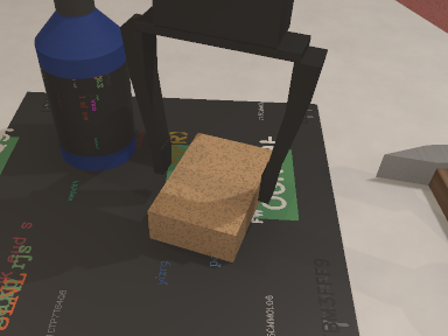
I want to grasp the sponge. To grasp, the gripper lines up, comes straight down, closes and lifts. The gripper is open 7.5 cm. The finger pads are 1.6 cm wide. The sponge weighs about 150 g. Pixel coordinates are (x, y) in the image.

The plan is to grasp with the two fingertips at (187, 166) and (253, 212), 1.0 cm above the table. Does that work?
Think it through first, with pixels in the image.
Way in: a finger hits the sponge at (188, 147).
Answer: No.
